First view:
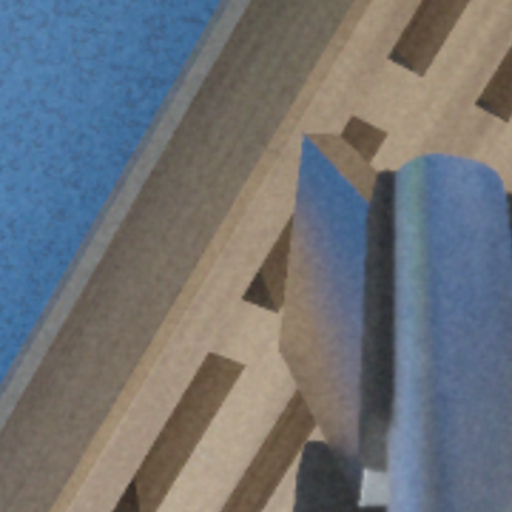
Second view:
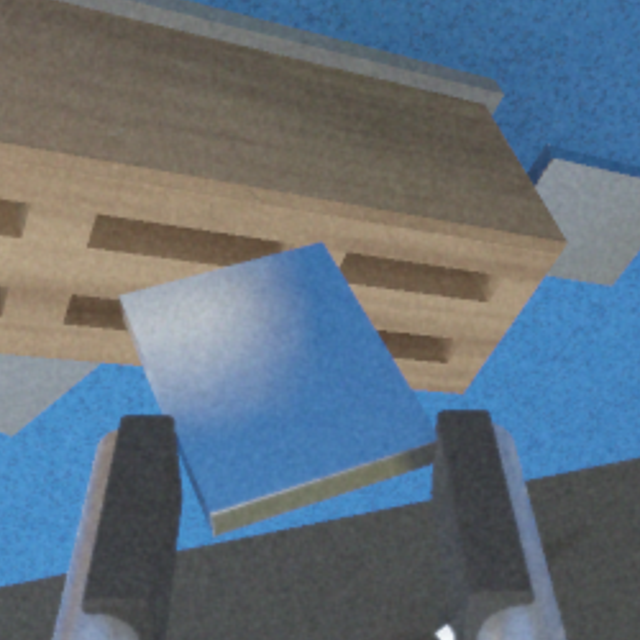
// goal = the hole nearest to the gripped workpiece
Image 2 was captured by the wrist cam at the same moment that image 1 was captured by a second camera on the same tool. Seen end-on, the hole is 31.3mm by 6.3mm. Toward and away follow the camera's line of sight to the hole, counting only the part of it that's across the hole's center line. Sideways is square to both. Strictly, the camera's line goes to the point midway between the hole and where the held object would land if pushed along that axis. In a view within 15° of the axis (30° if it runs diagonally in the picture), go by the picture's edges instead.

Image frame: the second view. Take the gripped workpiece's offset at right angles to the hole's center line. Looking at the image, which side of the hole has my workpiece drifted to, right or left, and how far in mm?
Right, 2.7 mm
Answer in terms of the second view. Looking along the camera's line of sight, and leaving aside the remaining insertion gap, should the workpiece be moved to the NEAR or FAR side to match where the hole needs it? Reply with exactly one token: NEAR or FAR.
FAR
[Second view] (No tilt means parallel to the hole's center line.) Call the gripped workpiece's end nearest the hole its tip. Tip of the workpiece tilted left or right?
Left
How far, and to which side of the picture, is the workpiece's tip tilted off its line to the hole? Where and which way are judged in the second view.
7° to the left
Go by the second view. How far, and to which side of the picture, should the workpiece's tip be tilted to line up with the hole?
7° to the right
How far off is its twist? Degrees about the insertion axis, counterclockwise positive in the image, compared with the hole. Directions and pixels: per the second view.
+23
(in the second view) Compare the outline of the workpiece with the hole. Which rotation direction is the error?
Counterclockwise
